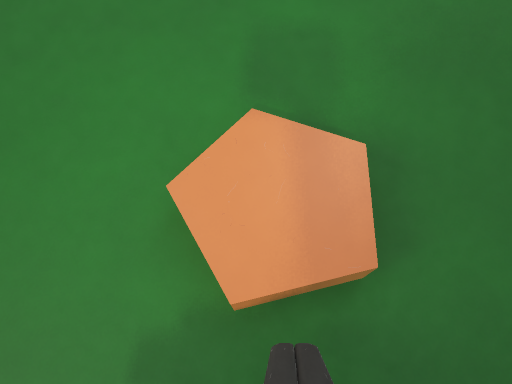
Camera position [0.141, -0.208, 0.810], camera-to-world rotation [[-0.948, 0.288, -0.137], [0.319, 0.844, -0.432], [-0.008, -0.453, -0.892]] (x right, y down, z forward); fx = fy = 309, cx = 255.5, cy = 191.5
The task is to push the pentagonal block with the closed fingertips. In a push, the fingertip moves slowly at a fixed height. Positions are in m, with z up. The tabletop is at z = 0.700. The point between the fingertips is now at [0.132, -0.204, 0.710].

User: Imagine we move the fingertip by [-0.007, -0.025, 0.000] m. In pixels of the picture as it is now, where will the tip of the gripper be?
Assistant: [284, 261]

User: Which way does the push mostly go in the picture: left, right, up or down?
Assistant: up

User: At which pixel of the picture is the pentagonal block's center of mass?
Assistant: [276, 203]

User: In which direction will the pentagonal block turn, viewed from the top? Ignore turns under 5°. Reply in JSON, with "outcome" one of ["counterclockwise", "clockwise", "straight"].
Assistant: {"outcome": "straight"}
